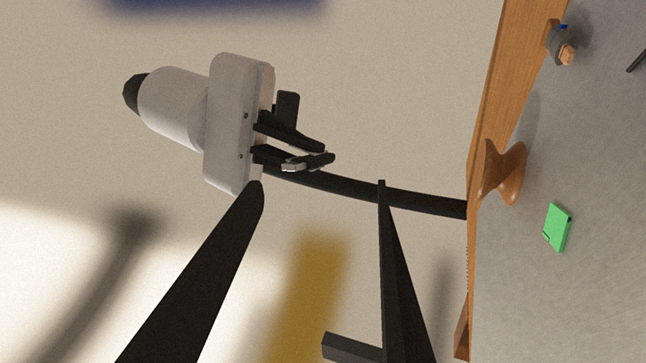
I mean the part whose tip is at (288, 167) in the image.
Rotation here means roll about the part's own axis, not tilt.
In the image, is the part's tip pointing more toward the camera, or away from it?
toward
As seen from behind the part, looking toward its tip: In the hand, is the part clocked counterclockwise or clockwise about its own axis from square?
clockwise
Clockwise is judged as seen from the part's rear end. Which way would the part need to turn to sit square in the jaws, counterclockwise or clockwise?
counterclockwise
